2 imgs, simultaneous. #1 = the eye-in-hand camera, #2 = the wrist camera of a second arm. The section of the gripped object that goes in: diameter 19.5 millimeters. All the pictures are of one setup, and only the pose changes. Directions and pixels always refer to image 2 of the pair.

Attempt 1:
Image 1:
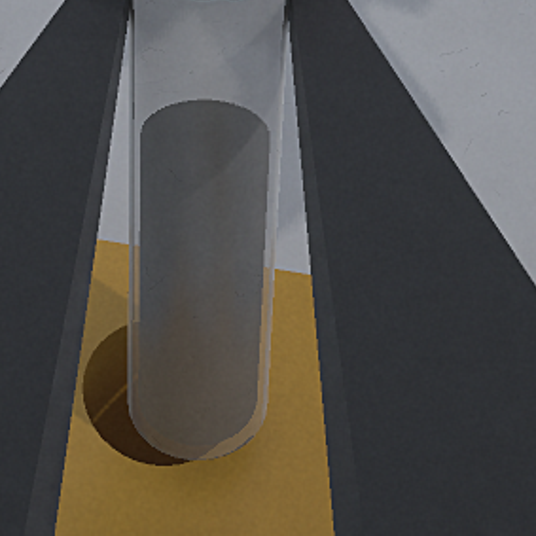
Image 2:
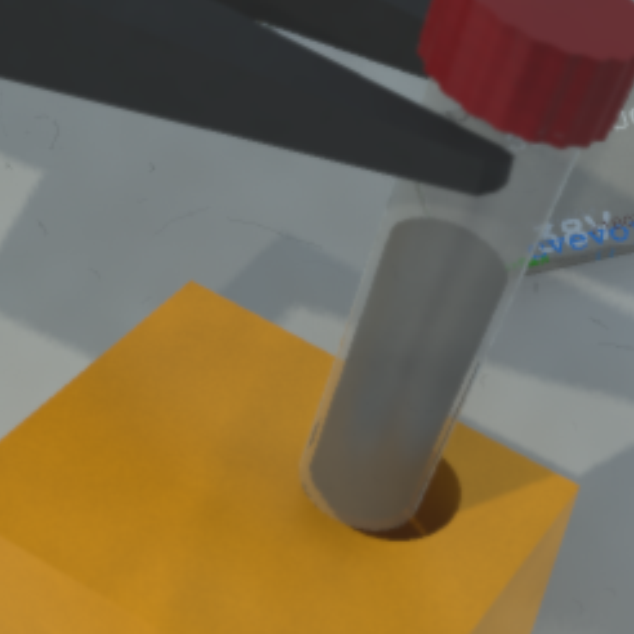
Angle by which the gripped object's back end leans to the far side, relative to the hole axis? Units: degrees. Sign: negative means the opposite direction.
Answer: 4

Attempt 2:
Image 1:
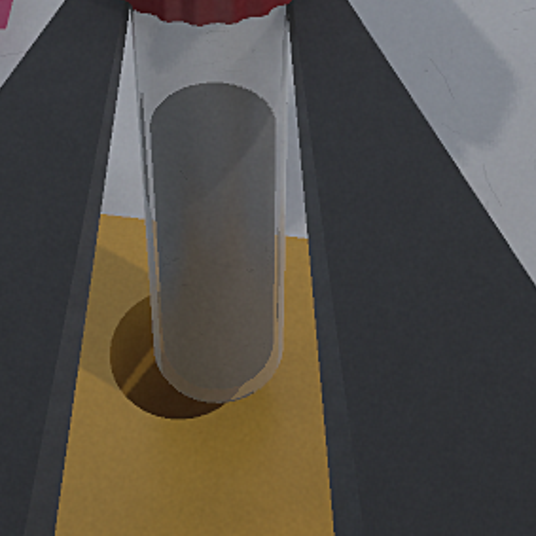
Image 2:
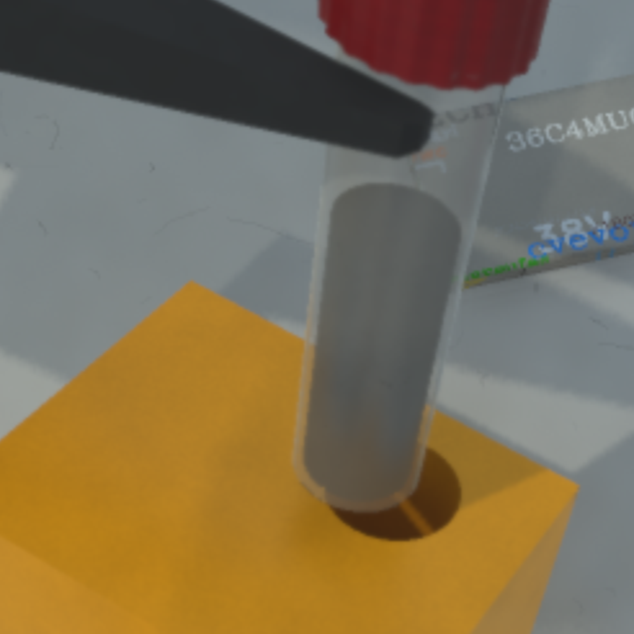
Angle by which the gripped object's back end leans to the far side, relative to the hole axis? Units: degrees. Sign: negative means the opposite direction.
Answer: 2

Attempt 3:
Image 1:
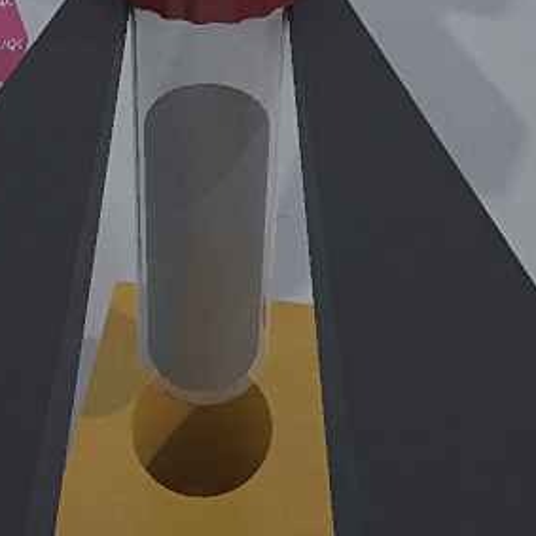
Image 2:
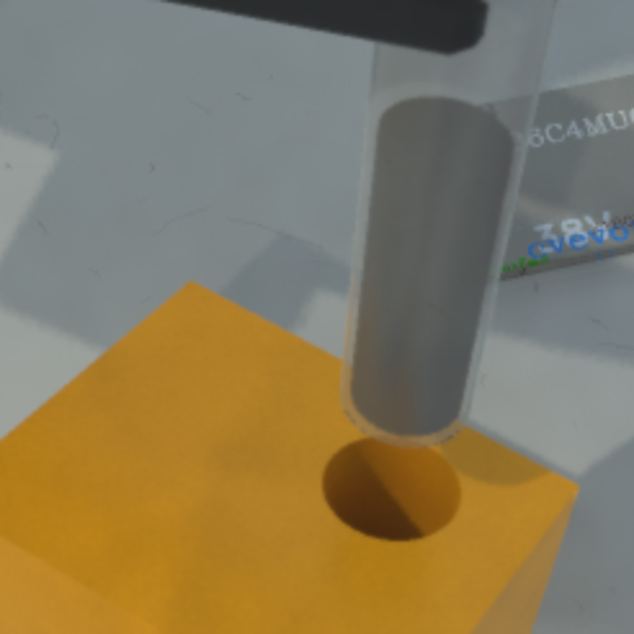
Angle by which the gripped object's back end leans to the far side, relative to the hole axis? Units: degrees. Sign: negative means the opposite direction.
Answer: 0

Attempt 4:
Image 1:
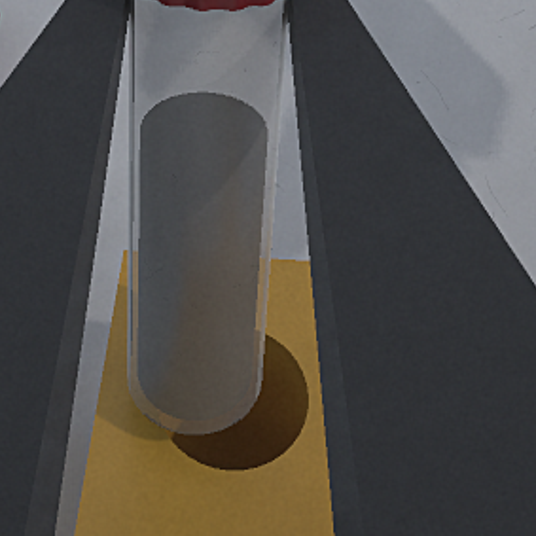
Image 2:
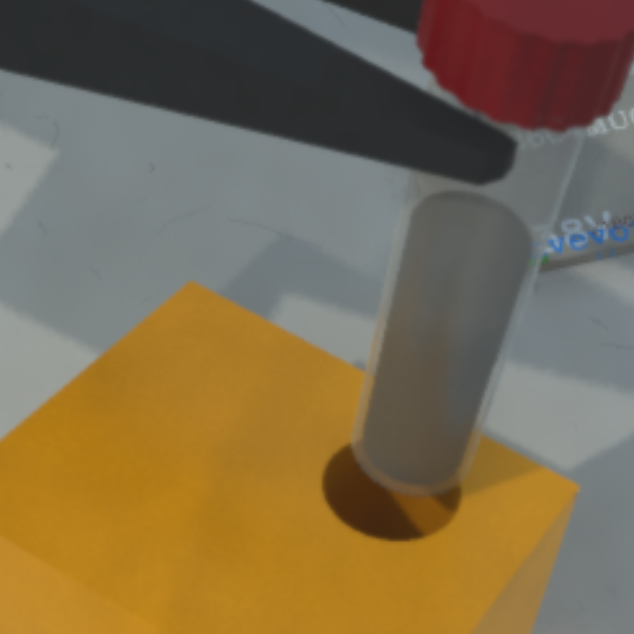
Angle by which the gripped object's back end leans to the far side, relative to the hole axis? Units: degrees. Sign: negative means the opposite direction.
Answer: -2

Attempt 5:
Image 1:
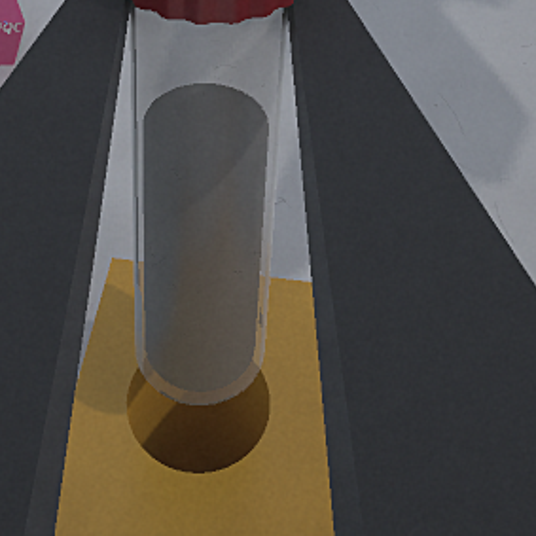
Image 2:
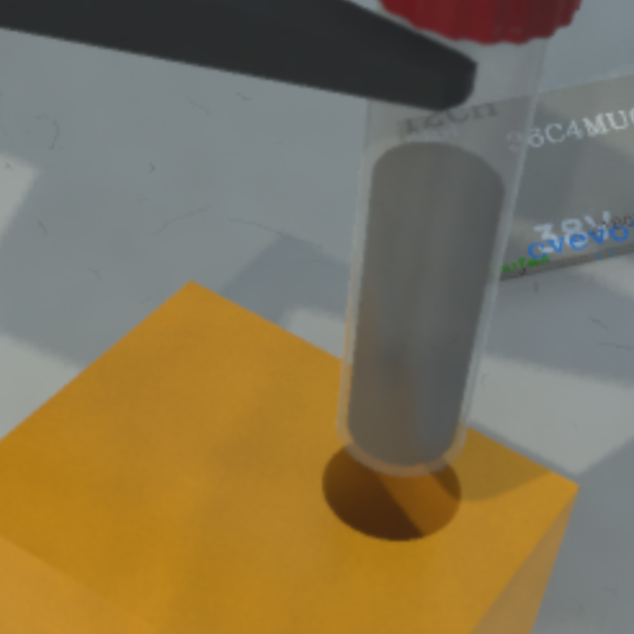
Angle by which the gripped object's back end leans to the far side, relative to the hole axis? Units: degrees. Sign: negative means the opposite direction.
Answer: 0

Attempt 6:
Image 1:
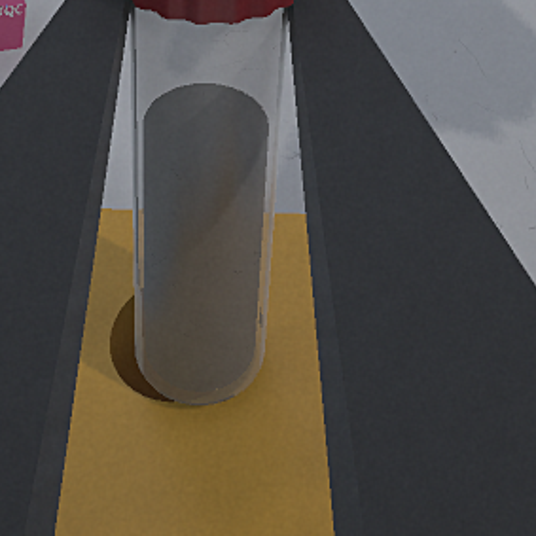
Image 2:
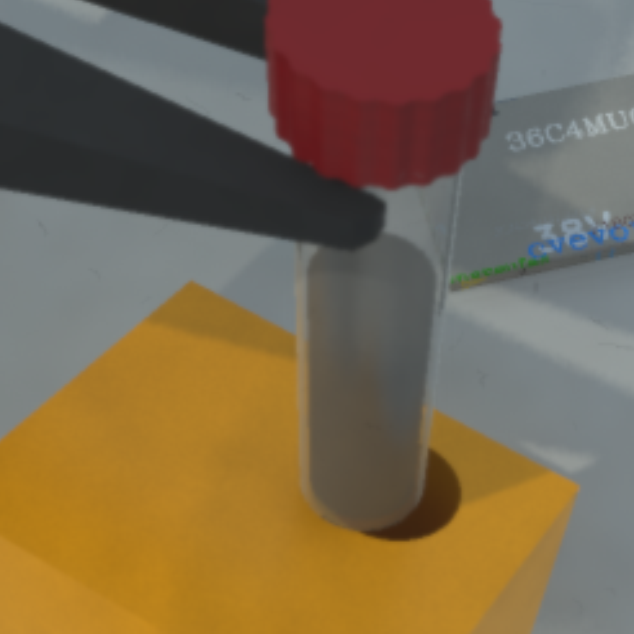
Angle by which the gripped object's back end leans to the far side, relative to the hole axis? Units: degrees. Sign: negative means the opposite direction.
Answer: -7
